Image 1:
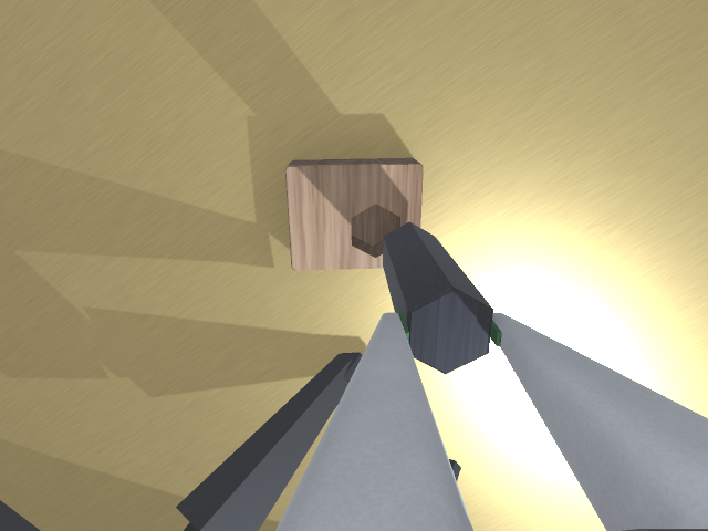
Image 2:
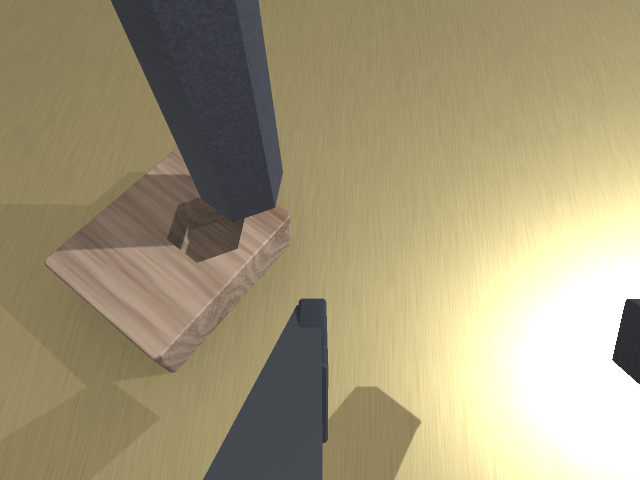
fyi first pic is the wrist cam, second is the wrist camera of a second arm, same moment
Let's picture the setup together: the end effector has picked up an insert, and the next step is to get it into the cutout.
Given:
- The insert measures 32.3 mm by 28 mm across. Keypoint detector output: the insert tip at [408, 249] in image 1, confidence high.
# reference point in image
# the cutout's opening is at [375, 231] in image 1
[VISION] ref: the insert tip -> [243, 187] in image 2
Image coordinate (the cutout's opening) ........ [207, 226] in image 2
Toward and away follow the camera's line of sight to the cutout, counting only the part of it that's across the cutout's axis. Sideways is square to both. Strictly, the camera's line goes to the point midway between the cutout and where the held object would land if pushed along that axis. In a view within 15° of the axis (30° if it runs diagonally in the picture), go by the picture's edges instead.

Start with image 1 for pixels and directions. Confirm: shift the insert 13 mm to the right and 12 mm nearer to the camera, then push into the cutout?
No. That move goes the wrong way. Tilt the insert's back end 3° further from the camera, pivoting on its tip. Move the insert 13 mm to the left and 12 mm nearer to the camera. Then slide it straight in.
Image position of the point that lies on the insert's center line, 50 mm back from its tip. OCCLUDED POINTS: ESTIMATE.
[423, 280]
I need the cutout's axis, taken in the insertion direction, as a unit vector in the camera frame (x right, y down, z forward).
[-0.02, -0.35, 0.94]
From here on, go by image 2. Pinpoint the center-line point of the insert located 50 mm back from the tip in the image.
[214, 86]
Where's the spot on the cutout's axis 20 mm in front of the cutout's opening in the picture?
[196, 199]
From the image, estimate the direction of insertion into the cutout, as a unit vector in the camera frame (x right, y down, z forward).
[-0.04, 0.45, 0.89]
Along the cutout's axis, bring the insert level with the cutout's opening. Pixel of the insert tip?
[247, 207]
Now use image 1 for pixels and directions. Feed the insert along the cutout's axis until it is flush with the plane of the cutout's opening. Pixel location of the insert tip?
[404, 241]
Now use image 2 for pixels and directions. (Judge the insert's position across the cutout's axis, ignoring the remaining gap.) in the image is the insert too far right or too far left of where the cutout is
too far right
